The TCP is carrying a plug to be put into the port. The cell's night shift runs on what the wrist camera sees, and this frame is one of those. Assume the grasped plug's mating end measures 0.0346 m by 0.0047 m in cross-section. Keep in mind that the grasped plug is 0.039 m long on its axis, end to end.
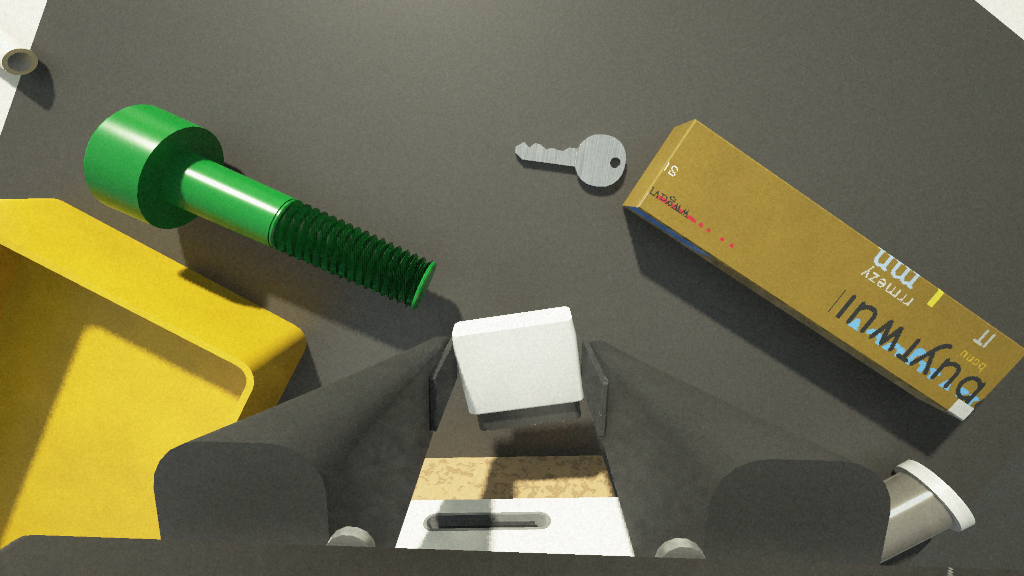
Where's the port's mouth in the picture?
(487, 521)
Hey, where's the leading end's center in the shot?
(530, 421)
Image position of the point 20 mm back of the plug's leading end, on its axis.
(520, 372)
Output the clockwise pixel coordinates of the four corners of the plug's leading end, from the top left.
(481, 422), (579, 410), (581, 419), (480, 432)
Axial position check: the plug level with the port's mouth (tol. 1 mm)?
No
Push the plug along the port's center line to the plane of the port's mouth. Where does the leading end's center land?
(530, 465)
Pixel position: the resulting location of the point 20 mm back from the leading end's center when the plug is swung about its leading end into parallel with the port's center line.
(529, 365)
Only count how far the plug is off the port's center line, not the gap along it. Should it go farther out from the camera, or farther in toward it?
Farther in toward the camera, 25.4 mm.
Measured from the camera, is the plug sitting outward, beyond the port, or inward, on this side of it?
Outward
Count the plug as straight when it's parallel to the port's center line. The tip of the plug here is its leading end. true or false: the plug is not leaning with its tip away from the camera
false
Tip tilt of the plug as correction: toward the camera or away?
As correction, the tip should be tilted 11° toward the camera.
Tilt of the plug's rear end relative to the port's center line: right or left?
Left
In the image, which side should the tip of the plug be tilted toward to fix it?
Left
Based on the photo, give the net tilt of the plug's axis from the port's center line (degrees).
14
